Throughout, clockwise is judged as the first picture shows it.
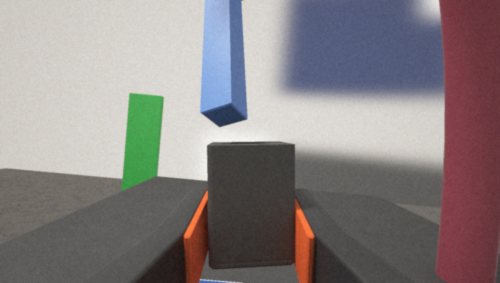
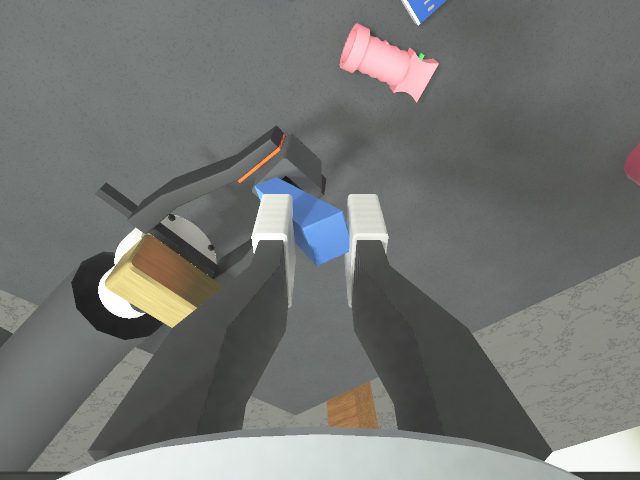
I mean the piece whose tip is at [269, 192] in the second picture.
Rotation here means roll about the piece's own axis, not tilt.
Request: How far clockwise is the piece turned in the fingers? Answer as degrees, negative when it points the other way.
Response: 19.1

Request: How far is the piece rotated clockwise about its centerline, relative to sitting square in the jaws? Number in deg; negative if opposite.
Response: 19.1
